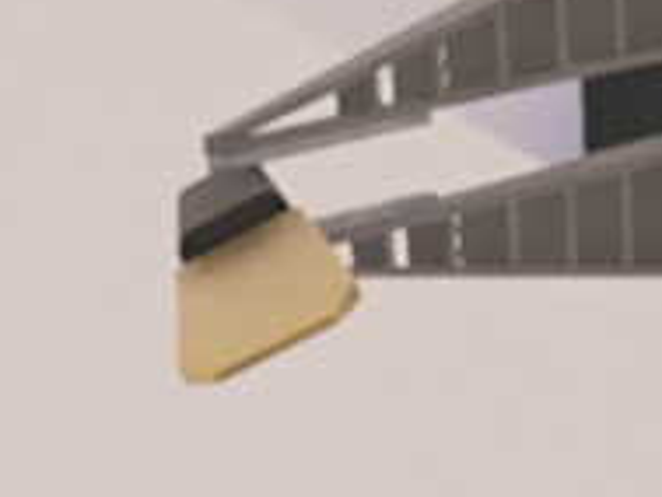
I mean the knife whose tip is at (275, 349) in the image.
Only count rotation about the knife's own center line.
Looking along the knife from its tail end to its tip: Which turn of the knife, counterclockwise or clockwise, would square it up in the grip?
Counterclockwise
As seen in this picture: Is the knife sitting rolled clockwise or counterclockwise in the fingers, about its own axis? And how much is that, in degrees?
Counterclockwise, 18°
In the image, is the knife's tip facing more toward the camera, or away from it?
Toward
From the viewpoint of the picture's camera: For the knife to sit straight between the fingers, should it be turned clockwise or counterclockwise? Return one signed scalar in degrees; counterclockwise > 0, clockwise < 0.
-18
